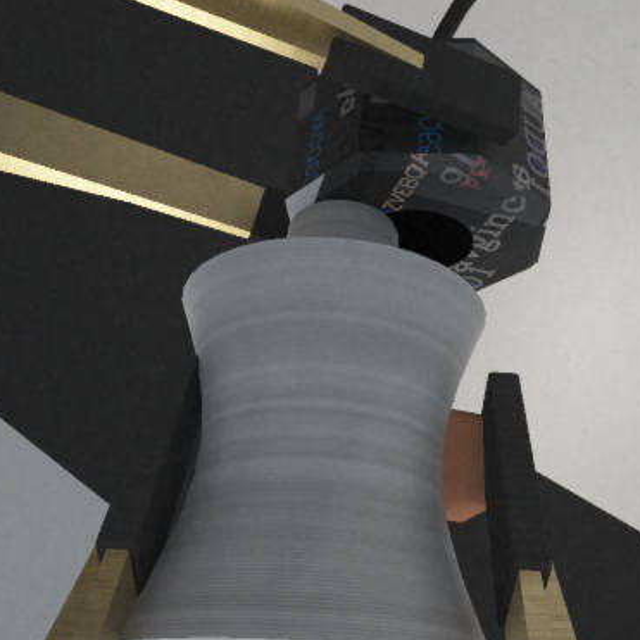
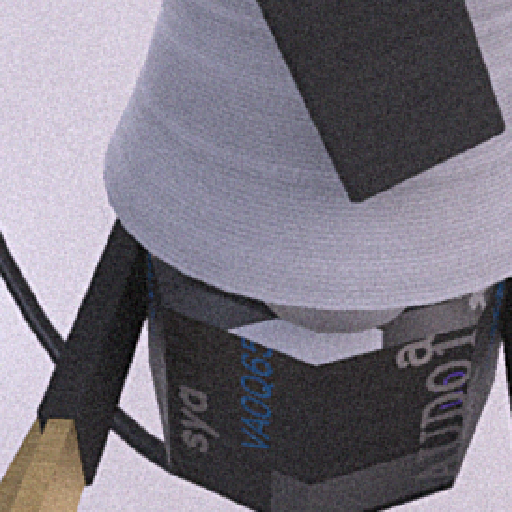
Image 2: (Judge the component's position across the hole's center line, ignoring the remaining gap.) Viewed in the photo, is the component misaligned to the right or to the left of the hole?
Right
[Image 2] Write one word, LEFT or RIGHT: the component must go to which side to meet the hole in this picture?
LEFT
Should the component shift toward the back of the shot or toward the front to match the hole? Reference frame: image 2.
Toward the back
